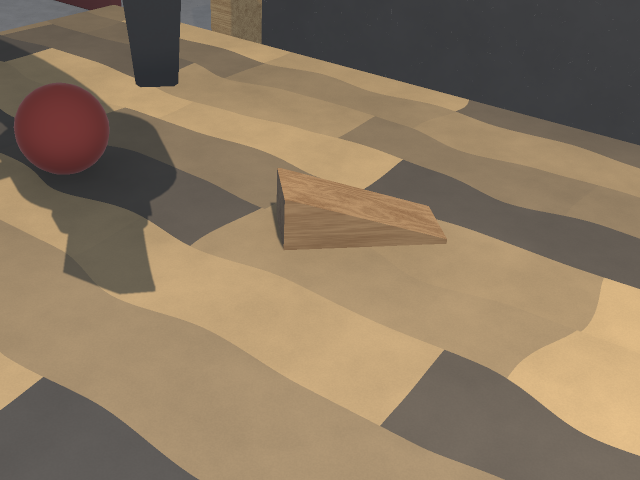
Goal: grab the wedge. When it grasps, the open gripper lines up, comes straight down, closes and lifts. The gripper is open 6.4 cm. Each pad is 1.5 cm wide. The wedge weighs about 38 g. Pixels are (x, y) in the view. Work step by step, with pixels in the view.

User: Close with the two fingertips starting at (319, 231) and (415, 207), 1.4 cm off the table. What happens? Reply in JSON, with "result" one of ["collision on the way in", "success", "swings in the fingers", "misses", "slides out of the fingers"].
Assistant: Way in: a finger hits the wedge at (312, 207).
Answer: {"result": "collision on the way in"}
